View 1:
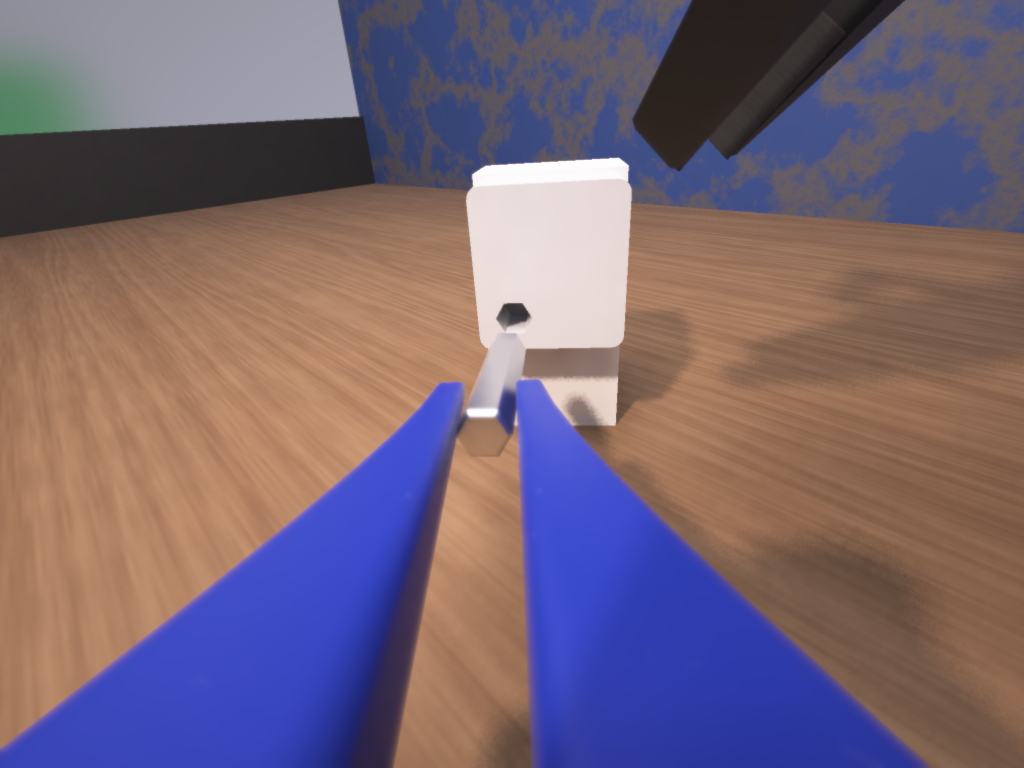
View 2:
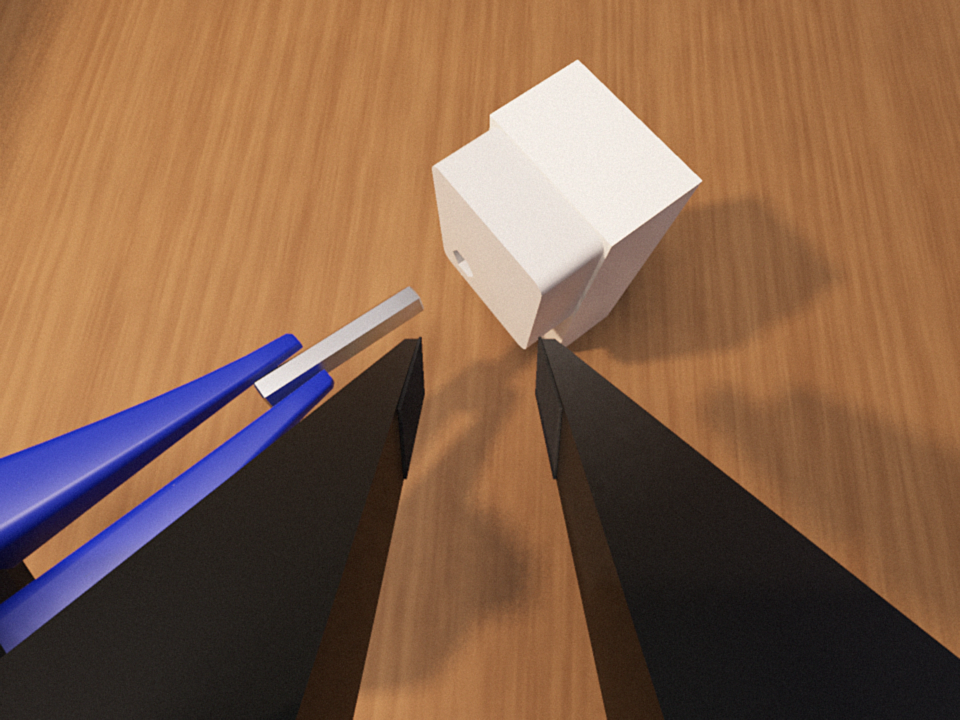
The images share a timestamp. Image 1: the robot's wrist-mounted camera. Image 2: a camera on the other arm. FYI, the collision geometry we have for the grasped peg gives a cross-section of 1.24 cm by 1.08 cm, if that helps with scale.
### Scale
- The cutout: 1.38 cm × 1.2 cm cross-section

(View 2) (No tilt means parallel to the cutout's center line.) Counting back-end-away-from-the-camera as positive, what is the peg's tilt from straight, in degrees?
-9 degrees
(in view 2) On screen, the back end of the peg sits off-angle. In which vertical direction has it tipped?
Up
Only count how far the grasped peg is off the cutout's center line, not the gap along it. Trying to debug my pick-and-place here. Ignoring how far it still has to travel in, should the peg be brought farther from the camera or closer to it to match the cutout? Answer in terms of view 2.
Closer
